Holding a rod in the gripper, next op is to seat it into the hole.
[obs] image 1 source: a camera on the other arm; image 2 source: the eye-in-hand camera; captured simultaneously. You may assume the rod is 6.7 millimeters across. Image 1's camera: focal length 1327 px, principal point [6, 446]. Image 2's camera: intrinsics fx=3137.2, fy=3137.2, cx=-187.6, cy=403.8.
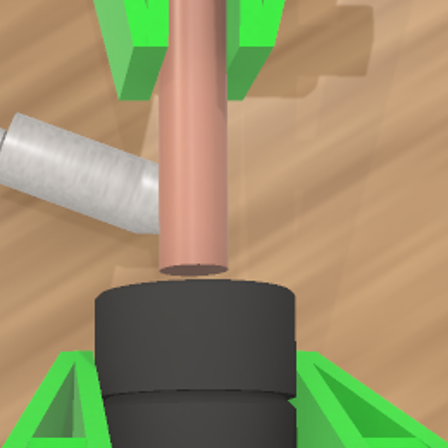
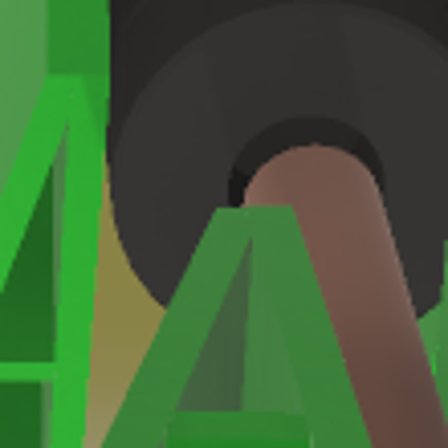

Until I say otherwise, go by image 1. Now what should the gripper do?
It's lined up and straight, so guide it straight in.
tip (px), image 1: [193, 270]
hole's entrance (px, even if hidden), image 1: [193, 295]
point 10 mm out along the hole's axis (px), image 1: [193, 194]
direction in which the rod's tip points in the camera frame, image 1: [0.00, 1.00, -0.05]
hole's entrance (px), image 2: [306, 187]
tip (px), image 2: [311, 208]
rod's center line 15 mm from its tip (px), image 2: [344, 345]
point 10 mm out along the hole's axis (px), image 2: [327, 274]
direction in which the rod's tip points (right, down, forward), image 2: [0.04, -0.47, 0.88]
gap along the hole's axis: 2.5 mm
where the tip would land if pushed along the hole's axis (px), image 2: [306, 187]
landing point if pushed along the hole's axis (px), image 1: [193, 295]
